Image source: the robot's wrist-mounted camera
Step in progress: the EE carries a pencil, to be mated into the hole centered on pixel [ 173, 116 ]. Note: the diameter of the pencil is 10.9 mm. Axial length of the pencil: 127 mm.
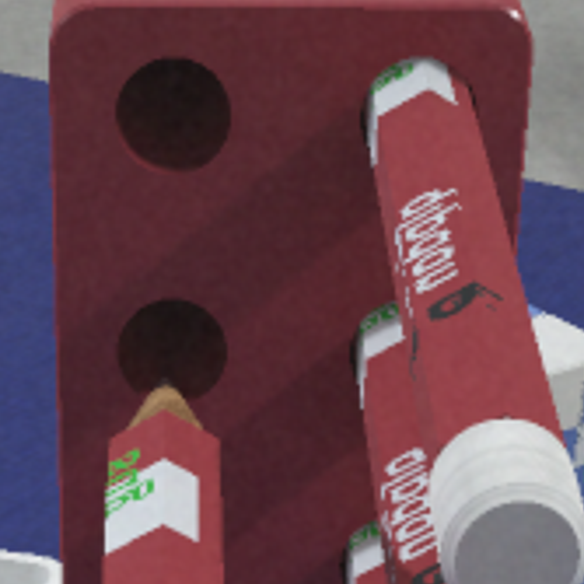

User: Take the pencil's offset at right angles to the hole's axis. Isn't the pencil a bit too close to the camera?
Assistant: No

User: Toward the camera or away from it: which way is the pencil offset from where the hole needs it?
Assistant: Away

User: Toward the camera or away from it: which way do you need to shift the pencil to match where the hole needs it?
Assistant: Toward

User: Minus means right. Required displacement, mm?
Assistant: -0.8 mm

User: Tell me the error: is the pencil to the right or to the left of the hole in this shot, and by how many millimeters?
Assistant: To the left, 0.8 millimeters
